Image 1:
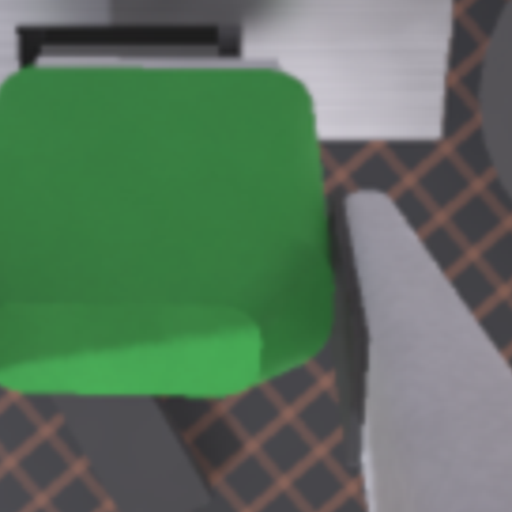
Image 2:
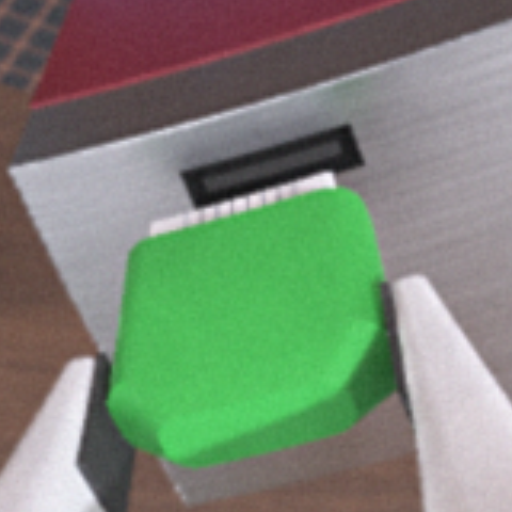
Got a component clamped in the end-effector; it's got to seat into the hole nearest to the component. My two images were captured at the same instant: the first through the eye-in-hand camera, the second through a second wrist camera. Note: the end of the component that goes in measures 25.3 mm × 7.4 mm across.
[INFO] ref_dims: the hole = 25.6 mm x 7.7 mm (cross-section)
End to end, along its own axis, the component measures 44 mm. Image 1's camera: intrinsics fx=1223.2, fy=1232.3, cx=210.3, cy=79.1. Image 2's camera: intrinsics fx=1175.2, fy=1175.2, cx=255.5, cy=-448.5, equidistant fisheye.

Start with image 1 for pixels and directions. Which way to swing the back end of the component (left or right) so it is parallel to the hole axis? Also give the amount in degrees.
1.5 deg right
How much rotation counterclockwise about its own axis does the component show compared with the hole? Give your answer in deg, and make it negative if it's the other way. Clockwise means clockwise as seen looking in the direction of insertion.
0.0
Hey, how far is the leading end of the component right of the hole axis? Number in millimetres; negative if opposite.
3.6
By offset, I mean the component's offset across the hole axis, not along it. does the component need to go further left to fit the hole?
yes
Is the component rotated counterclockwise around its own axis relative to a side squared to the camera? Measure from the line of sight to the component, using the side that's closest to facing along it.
yes
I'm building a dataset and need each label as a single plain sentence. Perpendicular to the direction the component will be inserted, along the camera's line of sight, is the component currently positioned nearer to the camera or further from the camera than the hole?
It is positioned nearer to the camera.
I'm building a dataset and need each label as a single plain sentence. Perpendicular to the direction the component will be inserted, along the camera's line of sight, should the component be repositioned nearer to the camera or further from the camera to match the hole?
It should be repositioned further from the camera.
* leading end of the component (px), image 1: (159,89)
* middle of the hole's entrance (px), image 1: (129,56)
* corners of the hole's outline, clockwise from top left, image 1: (15,25), (242,25), (241,87), (19,87)
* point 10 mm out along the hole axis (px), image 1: (124,95)
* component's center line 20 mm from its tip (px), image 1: (145,185)
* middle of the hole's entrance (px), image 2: (272,169)
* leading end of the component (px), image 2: (248,218)
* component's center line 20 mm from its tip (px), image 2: (252,302)
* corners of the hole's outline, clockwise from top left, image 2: (178,171), (350,122), (366,165), (196,213)
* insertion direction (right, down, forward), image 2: [0.00, 0.00, 1.00]
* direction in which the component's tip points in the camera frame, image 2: [-0.03, 0.01, 1.00]
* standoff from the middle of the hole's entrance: 10.3 mm
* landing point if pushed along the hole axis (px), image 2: (249,181)
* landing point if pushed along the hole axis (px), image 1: (162,49)
